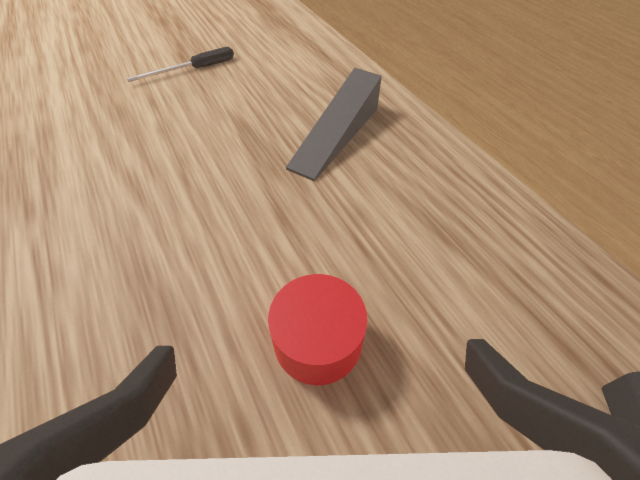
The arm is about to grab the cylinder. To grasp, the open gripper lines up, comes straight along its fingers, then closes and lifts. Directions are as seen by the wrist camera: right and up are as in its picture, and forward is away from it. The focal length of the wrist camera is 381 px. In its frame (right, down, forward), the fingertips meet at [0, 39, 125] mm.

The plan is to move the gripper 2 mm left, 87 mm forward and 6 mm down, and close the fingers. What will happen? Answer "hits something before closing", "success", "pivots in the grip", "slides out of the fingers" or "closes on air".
success

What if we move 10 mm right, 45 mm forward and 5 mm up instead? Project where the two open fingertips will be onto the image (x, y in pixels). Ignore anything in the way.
[236, 319] and [449, 314]

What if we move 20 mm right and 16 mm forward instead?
[246, 348] and [503, 343]

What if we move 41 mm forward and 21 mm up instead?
[211, 282] and [429, 278]

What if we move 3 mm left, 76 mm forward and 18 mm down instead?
[224, 350] and [404, 346]

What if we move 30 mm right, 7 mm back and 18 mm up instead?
[263, 311] and [568, 305]

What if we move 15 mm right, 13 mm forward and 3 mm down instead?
[231, 360] and [494, 354]

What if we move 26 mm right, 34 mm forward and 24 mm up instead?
[269, 277] and [496, 273]

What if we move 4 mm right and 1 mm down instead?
[187, 365] and [477, 359]
